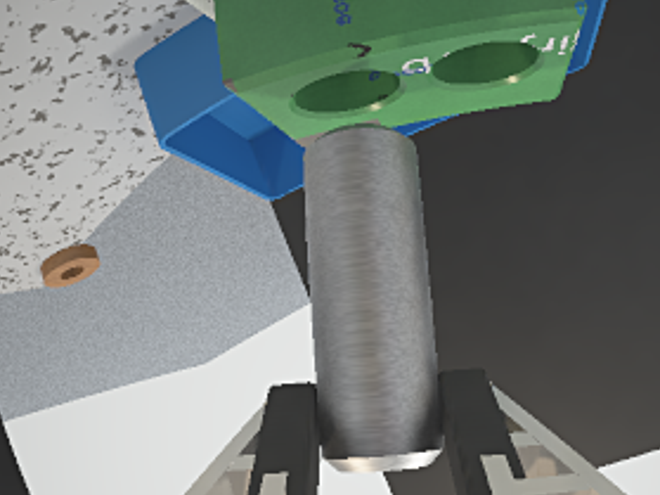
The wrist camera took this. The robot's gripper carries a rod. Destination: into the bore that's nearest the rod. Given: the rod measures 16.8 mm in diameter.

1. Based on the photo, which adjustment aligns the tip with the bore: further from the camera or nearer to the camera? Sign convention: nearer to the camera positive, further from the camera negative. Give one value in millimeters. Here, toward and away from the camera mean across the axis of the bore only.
-5.8

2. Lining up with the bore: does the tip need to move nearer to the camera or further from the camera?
Further

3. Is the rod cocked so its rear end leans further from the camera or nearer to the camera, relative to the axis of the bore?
Nearer

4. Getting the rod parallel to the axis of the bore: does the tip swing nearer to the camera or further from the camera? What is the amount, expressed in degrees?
Nearer, 10°

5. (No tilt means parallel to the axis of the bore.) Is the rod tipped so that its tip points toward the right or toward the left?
Its tip points toward the right.

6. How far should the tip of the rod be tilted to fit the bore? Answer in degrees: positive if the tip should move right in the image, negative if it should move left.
-6°
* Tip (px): (359,143)
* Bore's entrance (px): (348,96)
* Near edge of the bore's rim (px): (343,74)
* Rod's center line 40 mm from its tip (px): (379,409)
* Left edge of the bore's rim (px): (295,107)
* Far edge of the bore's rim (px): (351,114)
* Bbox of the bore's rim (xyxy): [294, 72, 401, 117]
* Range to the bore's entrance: 9.8 cm
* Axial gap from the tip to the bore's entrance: 10.7 mm
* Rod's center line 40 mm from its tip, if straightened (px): (407,403)
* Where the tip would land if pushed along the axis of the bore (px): (347,82)
